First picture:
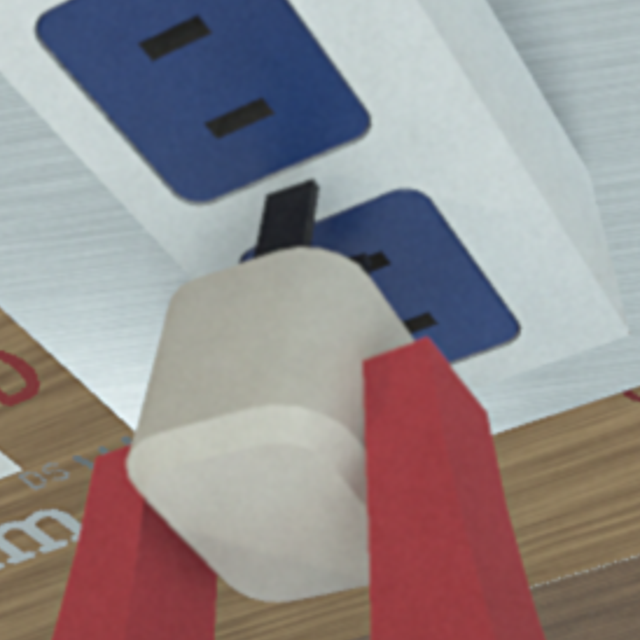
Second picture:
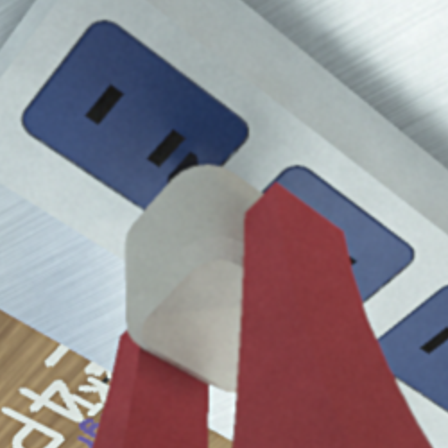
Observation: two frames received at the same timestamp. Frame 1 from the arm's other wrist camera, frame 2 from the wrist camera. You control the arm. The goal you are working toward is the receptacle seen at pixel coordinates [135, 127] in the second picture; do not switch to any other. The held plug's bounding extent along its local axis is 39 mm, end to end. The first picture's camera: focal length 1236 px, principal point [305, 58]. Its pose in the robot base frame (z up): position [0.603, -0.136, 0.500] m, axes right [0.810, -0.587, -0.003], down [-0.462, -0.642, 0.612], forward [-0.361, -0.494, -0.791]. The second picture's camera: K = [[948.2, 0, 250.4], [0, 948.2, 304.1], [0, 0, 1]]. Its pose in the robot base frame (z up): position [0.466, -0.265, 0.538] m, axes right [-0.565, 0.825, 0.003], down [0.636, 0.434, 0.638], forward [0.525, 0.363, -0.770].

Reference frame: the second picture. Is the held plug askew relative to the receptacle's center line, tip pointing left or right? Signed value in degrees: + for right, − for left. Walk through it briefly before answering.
Tip at [210, 184]
30 mm back along its center line: [226, 290]
If it were straight, that would be at [204, 293]
The difference has a component of 20.6 px right
At about 6.71 px/mm, that's 20.6 / 6.71 = 3.1 mm
Its back end leans asin(3.1 / 30) = 6° that way, so its tip points left
=> -6
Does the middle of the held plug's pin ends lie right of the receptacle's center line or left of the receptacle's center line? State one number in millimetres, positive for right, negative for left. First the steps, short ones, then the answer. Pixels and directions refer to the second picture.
Tip at [210, 184], receptacle at [135, 127]
Gap along the axis ≈ 1.3 mm
Pushed straight in, it lands at [211, 180]
Its miss has a component of 81.0 px right
Scale that way ≈ 5.88 px/mm
Offset = 81.0 / 5.88 = 13.8 mm
=> 13.8
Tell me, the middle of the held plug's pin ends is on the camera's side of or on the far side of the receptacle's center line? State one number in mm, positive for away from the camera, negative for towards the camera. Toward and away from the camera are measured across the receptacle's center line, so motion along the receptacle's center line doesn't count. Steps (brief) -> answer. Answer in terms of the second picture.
The second picture: tip at [210, 184], receptacle at [135, 127]
The first picture: tip at [319, 225], receptacle at [383, 298]
Let g be the gap along the axis, d the offset away from the second picture's camera, and s the offset to the right in the second picture
s ≈ 13.8 mm
In the second picture it looks 7.0 mm out along the axis: 0.5 g + 0.87 d - 0.07 s = 7.0
In the first picture it looks -8.7 mm out along the axis: 0.75 g - 0.55 d - 0.36 s = -8.7
Solving: g = 1.2 mm, d = 8.5 mm
=> 8.5
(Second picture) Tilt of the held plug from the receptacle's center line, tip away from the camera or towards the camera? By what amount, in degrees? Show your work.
Tip at [210, 184]
30 mm back along its center line: [226, 290]
If it were straight, that would be at [204, 293]
The difference has a component of 5.1 px towards the camera
At about 5.24 px/mm, that's 5.1 / 5.24 = 1.0 mm
Its back end leans asin(1.0 / 30) = 2° that way, so its tip points away from the camera
=> away, 2°
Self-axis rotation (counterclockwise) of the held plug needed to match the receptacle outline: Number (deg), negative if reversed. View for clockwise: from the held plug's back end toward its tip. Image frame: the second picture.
1
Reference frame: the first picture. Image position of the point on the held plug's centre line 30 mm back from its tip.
[288, 441]
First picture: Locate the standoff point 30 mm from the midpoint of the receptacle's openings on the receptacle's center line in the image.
[396, 516]
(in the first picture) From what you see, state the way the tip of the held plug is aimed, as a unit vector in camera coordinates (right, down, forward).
[0.11, -0.59, 0.80]
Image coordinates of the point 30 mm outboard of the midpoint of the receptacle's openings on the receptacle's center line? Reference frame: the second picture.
[116, 230]
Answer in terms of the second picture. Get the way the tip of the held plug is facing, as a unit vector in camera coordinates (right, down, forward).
[-0.11, -0.62, 0.78]
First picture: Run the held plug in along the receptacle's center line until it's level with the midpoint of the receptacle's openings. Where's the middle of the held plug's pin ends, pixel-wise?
[319, 217]
